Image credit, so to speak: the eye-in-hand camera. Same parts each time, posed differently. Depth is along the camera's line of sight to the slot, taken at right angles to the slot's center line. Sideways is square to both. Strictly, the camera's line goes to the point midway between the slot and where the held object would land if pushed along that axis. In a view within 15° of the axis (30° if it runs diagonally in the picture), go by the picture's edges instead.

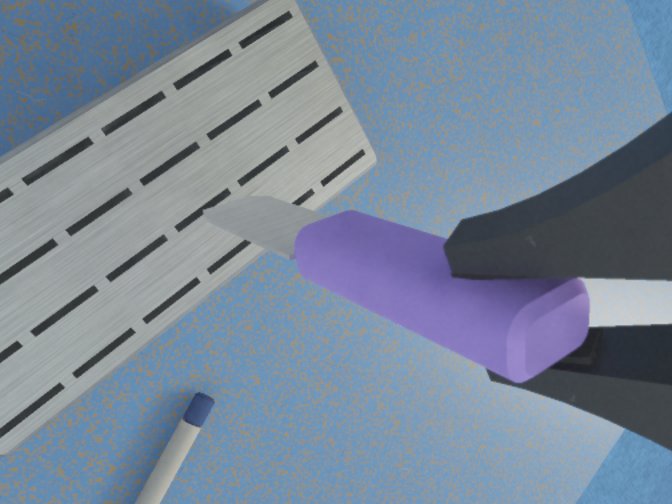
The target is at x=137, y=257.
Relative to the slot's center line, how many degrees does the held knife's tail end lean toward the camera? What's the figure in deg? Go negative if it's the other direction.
-7.3

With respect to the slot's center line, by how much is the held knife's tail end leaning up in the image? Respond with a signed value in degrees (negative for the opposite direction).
-5.9

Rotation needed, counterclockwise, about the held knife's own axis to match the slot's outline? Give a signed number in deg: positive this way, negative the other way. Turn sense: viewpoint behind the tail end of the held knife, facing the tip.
18.8

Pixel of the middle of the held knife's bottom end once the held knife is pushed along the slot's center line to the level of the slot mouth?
x=201, y=201

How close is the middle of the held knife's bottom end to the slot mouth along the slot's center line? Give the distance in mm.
Can't tell exactly from nearly end-on: about 18 to 41 mm. A side view would help.

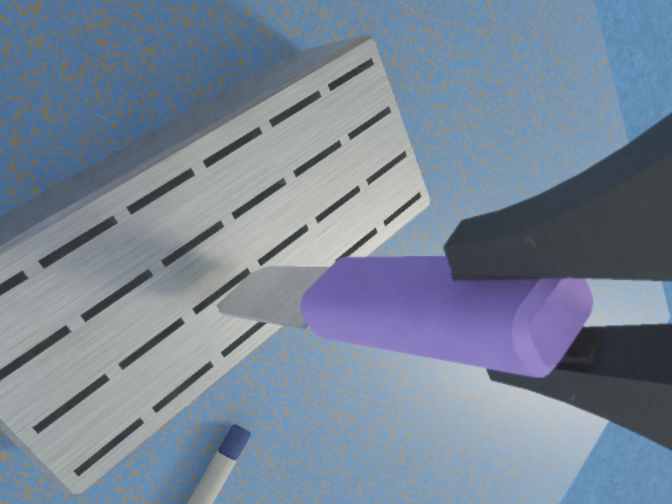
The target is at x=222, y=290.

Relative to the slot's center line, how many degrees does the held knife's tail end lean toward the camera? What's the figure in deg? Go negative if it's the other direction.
5.6

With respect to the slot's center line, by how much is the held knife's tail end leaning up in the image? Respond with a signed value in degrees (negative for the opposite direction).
5.2

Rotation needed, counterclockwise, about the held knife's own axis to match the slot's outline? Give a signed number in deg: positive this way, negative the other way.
-5.8

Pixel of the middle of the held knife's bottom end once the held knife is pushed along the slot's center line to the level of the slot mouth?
x=227, y=286

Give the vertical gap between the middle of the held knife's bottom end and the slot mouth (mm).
5.0 mm

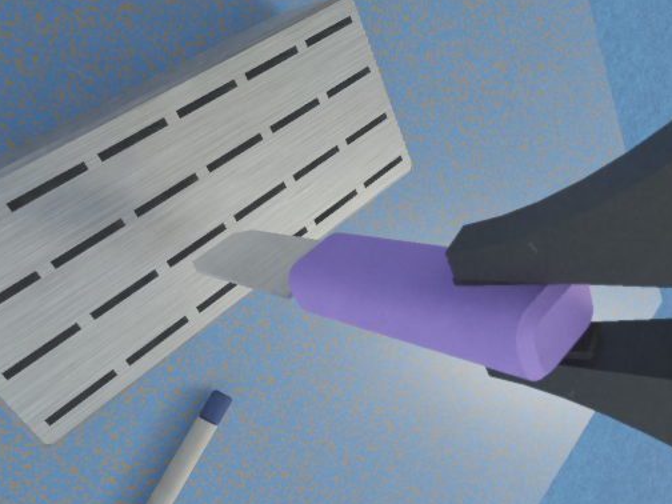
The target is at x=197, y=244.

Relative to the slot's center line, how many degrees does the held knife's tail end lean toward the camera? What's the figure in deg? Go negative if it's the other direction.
0.0

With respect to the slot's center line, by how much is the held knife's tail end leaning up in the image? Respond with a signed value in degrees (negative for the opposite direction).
0.0

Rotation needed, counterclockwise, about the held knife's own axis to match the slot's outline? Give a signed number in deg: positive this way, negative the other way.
0.0

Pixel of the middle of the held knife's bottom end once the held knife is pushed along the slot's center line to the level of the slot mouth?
x=197, y=244

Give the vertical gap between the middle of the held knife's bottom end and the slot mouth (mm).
11.3 mm

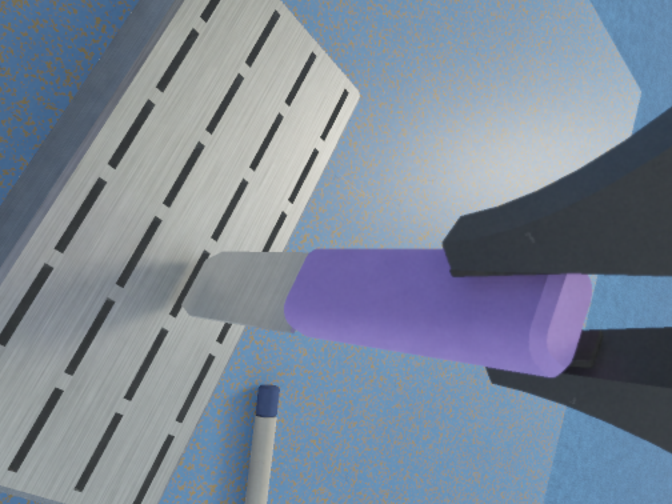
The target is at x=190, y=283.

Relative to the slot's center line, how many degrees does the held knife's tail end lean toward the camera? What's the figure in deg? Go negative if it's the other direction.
-0.2

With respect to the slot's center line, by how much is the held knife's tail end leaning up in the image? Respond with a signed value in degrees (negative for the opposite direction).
0.1

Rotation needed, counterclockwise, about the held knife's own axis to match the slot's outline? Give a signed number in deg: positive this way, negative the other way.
0.0

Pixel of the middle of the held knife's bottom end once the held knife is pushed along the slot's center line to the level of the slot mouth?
x=190, y=282

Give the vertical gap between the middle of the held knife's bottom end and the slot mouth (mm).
2.3 mm

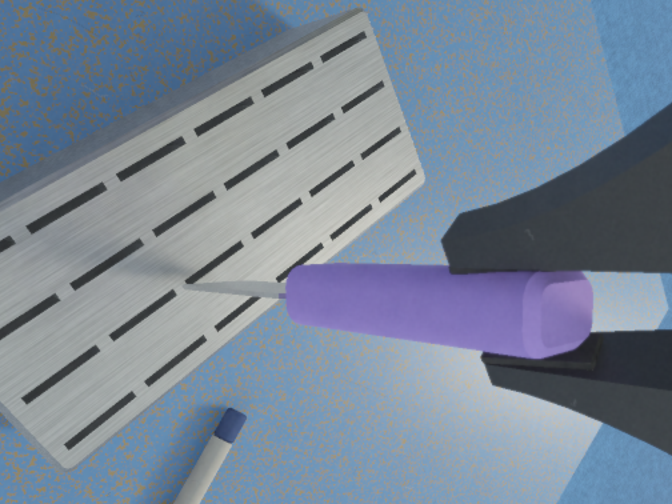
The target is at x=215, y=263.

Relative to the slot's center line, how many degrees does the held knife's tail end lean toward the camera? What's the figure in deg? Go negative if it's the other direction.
0.0

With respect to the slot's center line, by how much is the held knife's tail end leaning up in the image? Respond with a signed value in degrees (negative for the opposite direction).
5.1

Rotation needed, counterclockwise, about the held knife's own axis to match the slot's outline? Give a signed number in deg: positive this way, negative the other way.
31.8

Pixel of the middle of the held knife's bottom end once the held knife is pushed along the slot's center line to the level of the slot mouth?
x=198, y=281

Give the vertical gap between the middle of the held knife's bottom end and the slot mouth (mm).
4.8 mm

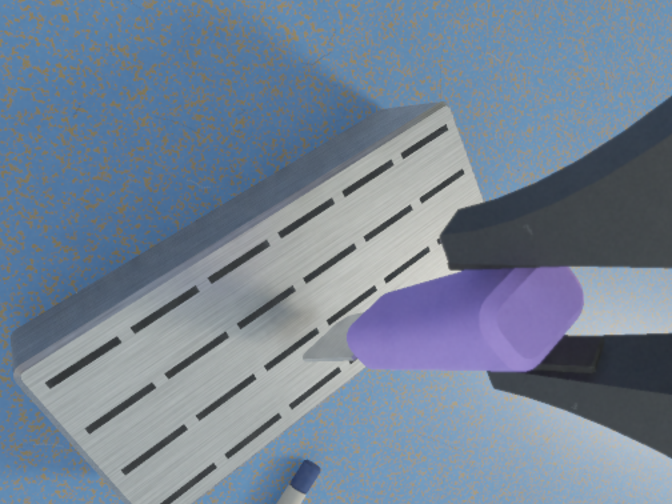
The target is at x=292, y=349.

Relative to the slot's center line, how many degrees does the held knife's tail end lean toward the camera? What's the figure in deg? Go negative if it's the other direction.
17.4

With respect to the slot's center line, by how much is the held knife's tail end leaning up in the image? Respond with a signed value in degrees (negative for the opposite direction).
9.4

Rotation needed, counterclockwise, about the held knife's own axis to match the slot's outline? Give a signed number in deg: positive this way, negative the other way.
-6.3

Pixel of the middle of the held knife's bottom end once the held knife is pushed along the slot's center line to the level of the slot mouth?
x=312, y=334

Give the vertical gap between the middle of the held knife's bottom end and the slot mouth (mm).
6.5 mm

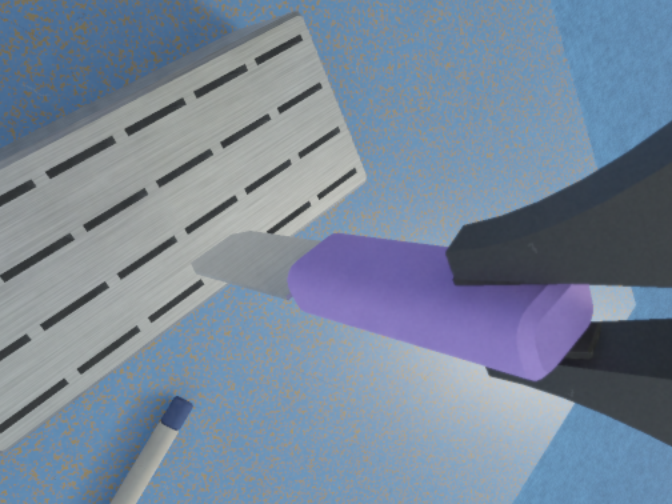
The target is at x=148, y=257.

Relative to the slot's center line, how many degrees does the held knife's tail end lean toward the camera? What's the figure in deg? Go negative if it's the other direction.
0.0

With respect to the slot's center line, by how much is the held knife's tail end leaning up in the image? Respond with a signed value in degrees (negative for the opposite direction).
0.0

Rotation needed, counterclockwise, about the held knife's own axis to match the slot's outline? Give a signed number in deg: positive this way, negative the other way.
0.0

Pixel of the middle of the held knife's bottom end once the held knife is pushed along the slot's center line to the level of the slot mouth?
x=173, y=241

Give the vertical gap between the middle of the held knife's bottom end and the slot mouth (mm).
28.4 mm

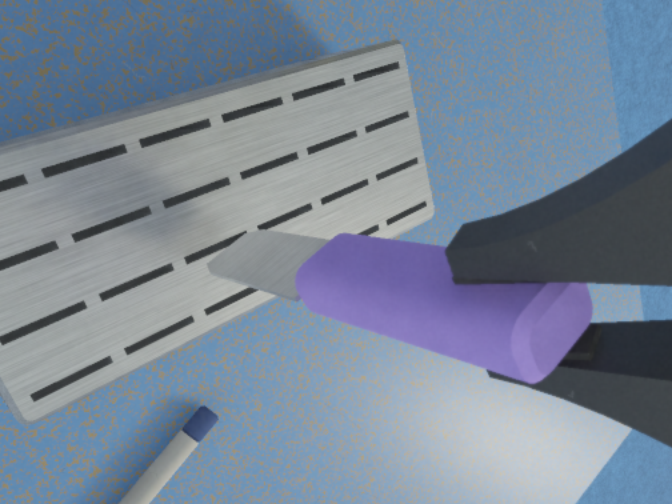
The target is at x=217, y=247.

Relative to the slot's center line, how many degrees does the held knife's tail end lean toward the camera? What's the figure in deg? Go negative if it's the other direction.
1.4

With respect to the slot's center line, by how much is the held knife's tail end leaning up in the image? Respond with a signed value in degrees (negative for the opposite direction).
0.2

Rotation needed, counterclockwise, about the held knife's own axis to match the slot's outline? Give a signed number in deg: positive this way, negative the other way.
-14.5

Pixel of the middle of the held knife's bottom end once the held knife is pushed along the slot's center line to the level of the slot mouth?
x=217, y=246

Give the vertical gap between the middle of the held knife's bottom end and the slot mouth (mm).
6.7 mm
